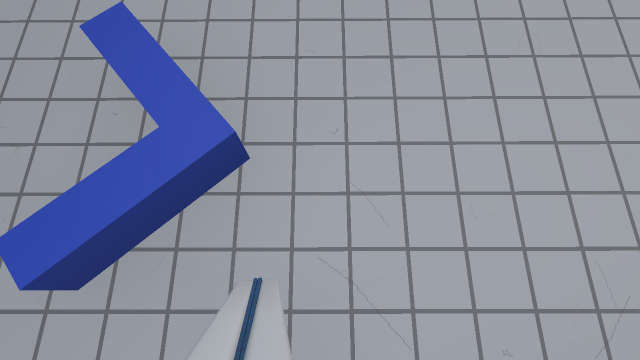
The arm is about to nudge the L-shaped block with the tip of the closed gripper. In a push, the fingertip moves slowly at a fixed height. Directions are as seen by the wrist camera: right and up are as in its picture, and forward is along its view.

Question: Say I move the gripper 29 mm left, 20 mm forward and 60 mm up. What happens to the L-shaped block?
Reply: It slides, and turns counterclockwise by about 30° (seen from above).

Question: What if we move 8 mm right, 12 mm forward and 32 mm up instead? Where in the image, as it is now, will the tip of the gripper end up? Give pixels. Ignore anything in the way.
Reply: (293, 176)

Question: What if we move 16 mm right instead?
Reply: (316, 290)

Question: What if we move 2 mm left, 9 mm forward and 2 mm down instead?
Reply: (260, 286)

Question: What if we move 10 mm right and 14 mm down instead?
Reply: (294, 339)
